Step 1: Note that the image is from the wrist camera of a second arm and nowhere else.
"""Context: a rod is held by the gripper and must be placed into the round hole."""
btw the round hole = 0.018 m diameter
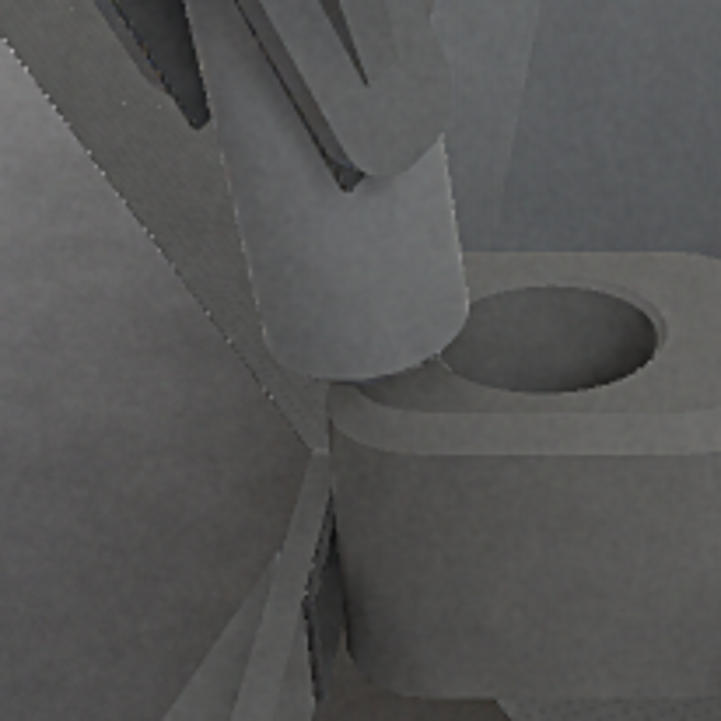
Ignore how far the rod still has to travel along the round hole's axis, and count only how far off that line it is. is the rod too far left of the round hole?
yes

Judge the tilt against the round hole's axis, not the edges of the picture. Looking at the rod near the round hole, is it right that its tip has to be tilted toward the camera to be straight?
Yes

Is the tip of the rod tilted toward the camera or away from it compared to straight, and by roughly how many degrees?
Away from the camera, 5°

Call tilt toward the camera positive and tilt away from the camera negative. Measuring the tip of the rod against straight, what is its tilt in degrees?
-5°

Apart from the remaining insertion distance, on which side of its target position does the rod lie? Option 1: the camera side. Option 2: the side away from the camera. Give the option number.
1

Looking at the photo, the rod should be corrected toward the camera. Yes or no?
No

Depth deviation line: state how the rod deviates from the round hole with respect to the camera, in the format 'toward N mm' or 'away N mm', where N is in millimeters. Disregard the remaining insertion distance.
toward 1.5 mm

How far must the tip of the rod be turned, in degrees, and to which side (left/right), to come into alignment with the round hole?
5 degrees, left

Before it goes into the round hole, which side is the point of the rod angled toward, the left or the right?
It's angled toward the right.
